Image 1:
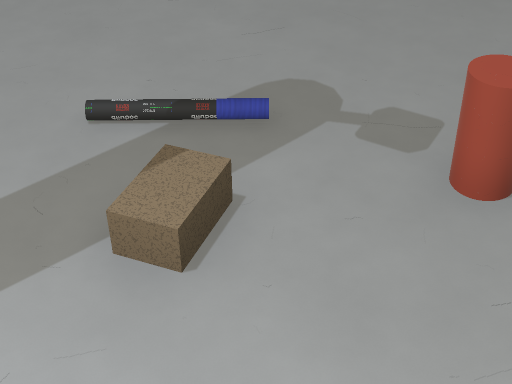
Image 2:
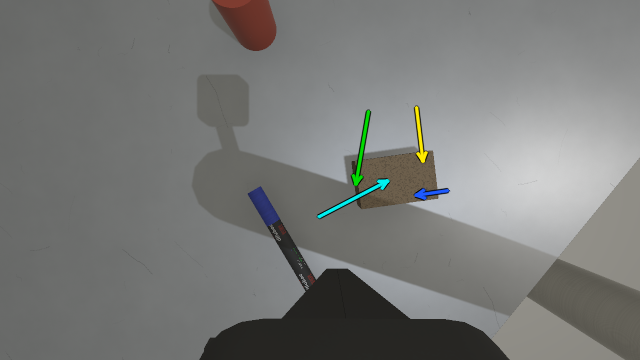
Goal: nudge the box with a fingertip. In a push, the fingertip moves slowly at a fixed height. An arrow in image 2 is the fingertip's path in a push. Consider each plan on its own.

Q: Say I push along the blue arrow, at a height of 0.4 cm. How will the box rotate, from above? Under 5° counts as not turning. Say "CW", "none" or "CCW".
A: CW

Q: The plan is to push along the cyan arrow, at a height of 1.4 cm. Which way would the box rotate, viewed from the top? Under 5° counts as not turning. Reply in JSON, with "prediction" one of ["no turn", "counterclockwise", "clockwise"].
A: {"prediction": "no turn"}
